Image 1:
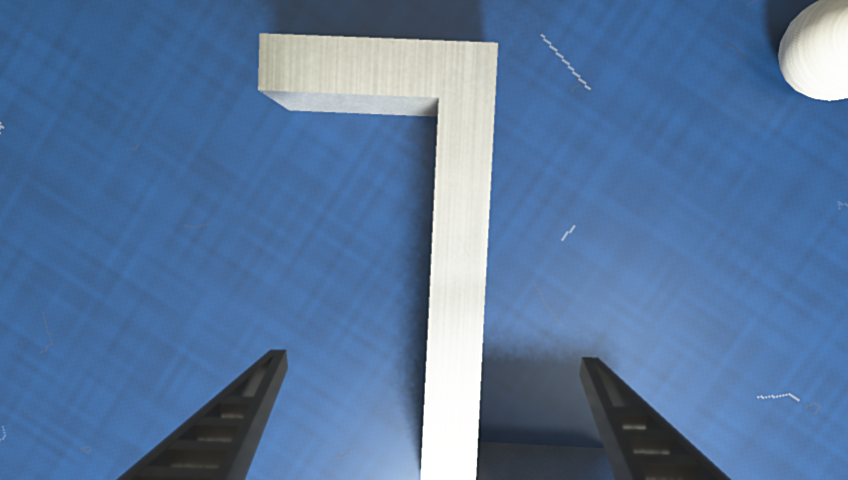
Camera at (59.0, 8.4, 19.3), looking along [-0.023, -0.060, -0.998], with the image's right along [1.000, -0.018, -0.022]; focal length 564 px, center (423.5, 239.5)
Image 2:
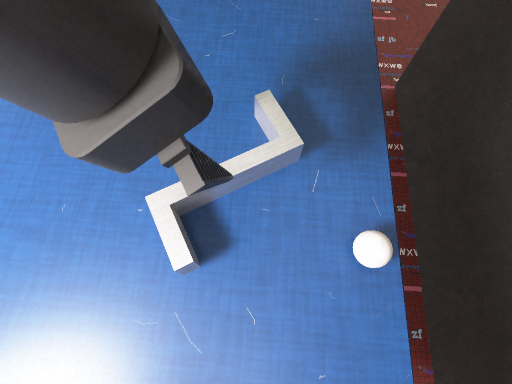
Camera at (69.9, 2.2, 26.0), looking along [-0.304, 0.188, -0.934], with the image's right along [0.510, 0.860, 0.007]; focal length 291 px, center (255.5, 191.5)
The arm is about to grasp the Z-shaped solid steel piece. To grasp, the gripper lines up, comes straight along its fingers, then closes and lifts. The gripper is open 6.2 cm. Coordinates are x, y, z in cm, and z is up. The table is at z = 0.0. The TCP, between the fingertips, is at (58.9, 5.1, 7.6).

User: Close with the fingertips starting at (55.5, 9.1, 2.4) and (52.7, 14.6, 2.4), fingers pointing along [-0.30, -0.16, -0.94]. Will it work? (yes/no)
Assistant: no
